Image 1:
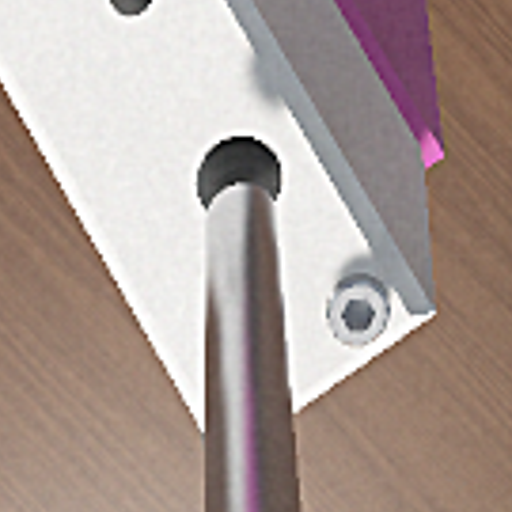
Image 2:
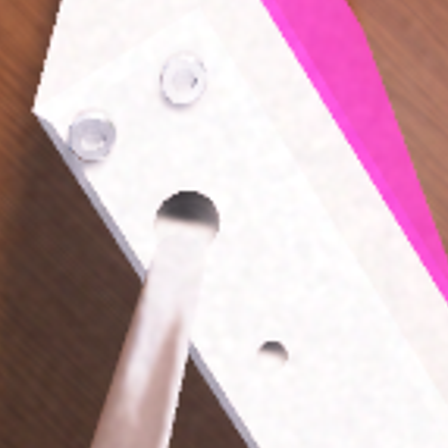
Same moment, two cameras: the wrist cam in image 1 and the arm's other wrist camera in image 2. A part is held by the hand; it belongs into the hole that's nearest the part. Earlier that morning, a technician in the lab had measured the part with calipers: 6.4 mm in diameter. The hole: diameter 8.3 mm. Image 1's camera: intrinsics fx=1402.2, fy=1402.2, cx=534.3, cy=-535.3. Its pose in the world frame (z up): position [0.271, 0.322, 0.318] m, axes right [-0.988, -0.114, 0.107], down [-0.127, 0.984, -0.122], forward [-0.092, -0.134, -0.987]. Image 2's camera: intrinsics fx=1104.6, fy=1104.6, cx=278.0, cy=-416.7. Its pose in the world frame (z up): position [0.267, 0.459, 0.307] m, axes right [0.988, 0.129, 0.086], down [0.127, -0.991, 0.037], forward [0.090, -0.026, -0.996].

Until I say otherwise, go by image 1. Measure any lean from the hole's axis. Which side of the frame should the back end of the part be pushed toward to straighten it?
Left
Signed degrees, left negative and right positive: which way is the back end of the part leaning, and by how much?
+9°
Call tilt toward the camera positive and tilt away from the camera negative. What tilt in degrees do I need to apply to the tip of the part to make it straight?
-8°
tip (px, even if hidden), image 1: (241, 214)
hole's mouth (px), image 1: (239, 180)
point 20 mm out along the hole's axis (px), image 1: (215, 271)
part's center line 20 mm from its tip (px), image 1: (246, 362)
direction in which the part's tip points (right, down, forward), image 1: [-0.23, -0.06, 0.97]
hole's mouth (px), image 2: (187, 222)
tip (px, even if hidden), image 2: (179, 259)
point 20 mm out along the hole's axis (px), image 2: (187, 338)
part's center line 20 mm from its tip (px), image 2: (154, 352)
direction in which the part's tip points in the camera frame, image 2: [0.03, 0.14, 0.99]
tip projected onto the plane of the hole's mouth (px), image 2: (179, 220)
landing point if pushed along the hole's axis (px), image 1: (248, 182)
